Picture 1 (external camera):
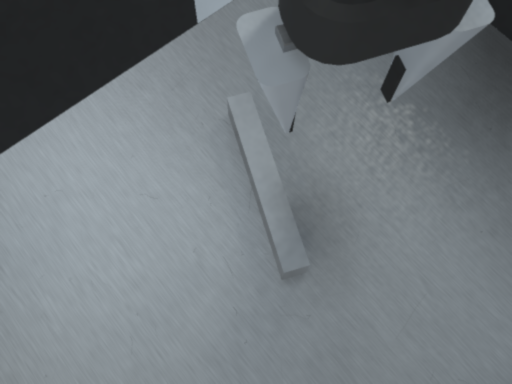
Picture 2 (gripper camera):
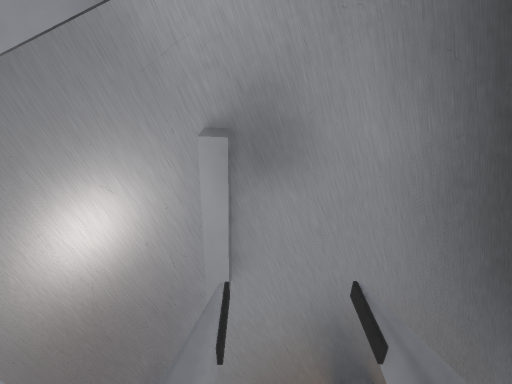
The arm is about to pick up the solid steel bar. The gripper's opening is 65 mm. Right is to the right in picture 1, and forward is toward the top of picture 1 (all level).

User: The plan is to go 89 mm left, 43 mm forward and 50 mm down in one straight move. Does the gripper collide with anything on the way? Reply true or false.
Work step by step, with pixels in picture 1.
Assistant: Path of the gripper's tip: [337, 110] to [206, 93]
Height above the table: 87 mm to 36 mm
Nothing is in the way.
Answer: false
